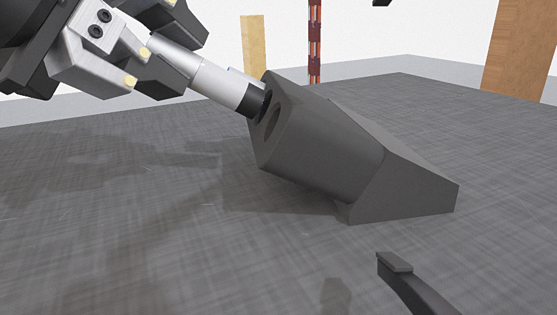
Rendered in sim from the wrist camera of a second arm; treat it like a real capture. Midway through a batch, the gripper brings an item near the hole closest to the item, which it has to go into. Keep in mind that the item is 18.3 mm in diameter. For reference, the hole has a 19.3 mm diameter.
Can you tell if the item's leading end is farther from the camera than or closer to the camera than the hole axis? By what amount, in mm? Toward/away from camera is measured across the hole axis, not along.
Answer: Can't tell exactly from this view: probably between 6.0 mm closer and 5.0 mm farther. I'd look again from closer, or from another side.

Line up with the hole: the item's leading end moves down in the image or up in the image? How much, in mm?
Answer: 0.0 mm
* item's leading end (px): [258, 105]
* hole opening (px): [262, 107]
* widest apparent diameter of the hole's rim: 34 px
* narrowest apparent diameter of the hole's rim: 8 px
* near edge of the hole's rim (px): [266, 109]
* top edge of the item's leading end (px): [265, 91]
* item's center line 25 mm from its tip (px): [218, 84]
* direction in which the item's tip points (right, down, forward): [0.86, 0.41, 0.29]
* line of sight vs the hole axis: 77°
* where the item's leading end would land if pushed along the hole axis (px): [262, 107]
